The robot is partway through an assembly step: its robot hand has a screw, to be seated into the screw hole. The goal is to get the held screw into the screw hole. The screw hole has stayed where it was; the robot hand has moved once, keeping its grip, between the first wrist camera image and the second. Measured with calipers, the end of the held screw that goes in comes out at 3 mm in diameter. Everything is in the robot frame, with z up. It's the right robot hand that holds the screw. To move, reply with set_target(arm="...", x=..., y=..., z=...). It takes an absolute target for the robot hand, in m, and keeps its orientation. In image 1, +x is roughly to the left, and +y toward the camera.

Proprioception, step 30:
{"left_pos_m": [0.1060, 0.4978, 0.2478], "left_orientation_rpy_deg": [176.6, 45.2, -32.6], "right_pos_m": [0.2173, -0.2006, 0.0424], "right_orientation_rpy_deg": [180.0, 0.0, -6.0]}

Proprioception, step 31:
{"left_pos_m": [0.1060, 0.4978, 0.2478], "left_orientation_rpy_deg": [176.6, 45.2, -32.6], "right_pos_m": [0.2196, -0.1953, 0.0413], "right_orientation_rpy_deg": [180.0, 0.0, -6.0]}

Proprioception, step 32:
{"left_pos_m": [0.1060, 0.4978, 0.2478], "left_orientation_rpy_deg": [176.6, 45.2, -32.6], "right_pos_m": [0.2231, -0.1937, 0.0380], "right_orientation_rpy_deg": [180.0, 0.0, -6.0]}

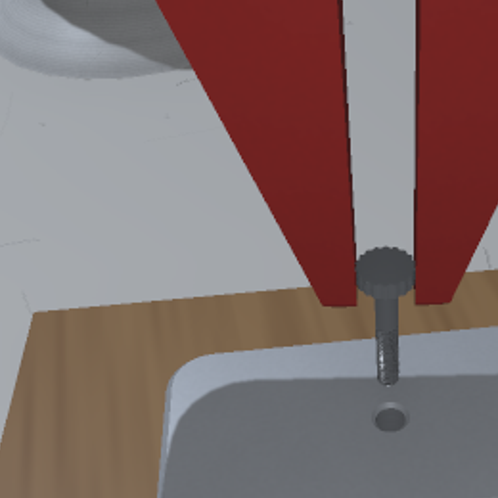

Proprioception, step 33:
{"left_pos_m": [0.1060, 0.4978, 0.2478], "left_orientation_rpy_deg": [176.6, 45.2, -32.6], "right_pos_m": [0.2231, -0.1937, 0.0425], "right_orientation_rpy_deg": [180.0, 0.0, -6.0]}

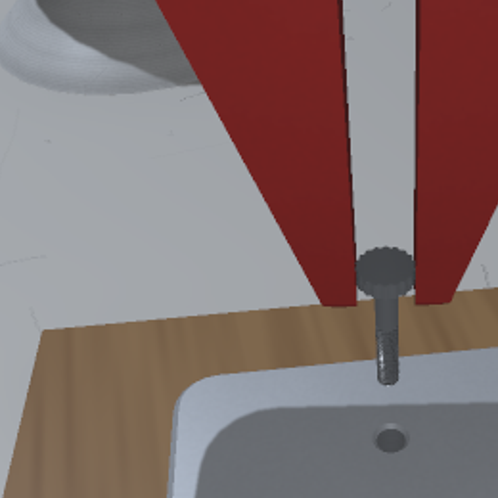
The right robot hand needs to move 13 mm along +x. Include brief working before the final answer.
Now at [0.2231, -0.1937, 0.0425]
Move by [0.0130, 0.0000, 0.0000]
x: 0.2231 + 0.0130 = 0.2361
y: -0.1937 + 0.0000 = -0.1937
z: 0.0425 + 0.0000 = 0.0425
So: set_target(arm="right", x=0.2361, y=-0.1937, z=0.0425)
